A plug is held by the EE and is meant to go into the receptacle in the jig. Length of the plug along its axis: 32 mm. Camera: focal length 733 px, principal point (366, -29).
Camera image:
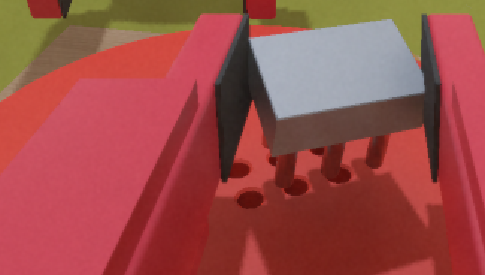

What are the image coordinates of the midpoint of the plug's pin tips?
(322, 151)
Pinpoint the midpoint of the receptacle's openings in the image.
(288, 170)
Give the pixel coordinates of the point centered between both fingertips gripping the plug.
(336, 55)
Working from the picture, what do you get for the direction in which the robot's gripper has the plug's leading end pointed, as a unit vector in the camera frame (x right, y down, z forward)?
[-0.17, 0.78, 0.60]
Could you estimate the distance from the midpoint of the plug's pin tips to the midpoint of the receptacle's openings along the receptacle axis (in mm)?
9 mm
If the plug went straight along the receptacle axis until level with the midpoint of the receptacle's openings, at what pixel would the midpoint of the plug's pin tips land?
(321, 178)
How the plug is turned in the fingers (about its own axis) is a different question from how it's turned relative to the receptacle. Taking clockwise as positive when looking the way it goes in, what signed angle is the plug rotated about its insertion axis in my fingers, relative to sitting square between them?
-21.1°
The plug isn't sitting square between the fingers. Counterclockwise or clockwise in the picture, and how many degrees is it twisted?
Counterclockwise, 21.1°
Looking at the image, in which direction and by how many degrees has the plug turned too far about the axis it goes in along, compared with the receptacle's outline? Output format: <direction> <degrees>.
clockwise 2.4
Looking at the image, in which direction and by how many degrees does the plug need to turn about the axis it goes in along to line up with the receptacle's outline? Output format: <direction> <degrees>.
counterclockwise 2.4
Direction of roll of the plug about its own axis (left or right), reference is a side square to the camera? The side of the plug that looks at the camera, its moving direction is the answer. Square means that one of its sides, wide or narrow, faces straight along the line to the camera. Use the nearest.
Right
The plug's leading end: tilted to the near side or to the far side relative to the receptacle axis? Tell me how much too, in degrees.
Far side, 14.0 degrees
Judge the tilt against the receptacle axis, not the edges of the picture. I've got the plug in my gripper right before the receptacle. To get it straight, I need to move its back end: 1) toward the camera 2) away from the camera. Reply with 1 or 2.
2
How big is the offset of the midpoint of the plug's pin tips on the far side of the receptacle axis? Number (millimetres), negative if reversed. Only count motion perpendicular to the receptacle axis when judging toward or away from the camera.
-3
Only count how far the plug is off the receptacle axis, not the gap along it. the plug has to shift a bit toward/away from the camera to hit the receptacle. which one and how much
away, 3 mm
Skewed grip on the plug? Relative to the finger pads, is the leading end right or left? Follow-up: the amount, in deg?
Left, 9.5 degrees
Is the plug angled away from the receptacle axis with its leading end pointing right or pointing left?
Left
